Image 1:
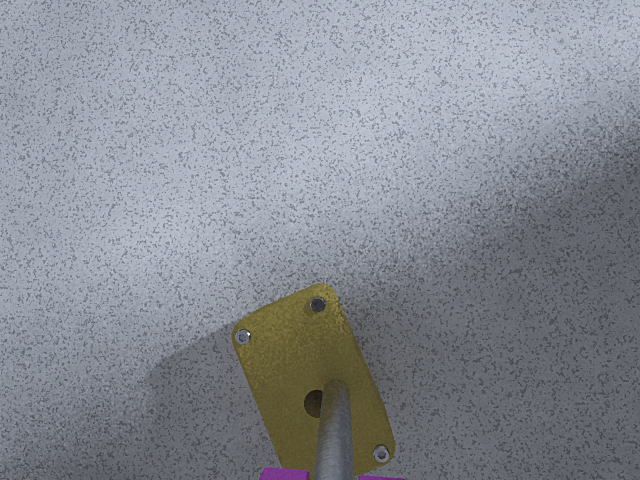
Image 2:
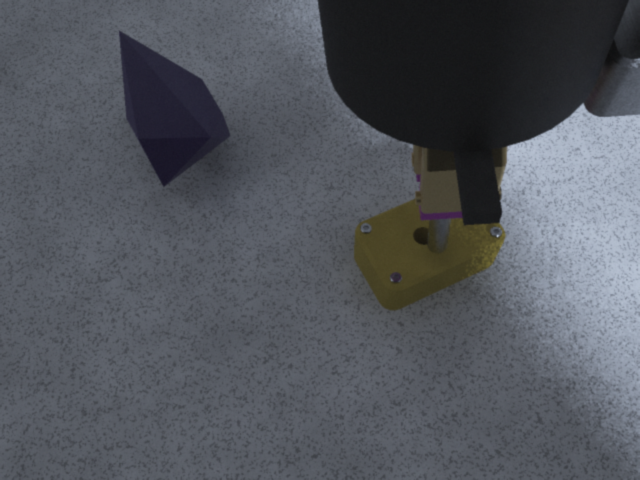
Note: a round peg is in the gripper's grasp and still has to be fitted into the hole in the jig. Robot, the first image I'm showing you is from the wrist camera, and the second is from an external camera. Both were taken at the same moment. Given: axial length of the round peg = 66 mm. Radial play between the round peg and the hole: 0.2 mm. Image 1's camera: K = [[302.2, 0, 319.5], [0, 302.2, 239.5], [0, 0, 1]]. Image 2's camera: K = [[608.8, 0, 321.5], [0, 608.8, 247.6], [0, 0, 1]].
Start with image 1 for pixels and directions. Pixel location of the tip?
(336, 392)

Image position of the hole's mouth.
(317, 403)

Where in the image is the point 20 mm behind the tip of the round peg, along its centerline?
(335, 434)

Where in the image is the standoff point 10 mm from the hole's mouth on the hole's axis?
(315, 420)

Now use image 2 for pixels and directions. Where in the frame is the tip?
(437, 244)

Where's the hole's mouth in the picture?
(423, 235)

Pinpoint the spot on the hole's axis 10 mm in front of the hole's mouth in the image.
(426, 224)

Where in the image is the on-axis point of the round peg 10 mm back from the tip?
(438, 233)

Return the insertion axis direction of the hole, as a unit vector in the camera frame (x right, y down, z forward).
[0.02, 0.48, 0.88]

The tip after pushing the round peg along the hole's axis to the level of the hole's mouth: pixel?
(436, 247)

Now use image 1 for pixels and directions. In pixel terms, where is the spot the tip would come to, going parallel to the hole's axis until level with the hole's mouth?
(336, 388)

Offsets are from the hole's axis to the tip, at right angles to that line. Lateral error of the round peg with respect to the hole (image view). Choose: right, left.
Right

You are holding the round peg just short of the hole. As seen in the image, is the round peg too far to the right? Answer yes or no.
Yes

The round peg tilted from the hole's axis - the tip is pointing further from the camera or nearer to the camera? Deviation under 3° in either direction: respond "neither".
Nearer

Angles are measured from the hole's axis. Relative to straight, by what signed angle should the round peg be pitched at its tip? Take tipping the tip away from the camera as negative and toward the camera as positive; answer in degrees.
-5°

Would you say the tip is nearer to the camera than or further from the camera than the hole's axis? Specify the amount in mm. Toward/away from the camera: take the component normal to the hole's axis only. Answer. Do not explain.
5.7 mm nearer

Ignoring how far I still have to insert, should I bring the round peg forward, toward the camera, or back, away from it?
I should bring it back.

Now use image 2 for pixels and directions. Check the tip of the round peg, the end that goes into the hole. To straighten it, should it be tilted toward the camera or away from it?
Toward the camera

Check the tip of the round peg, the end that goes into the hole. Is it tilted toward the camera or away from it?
Away from it
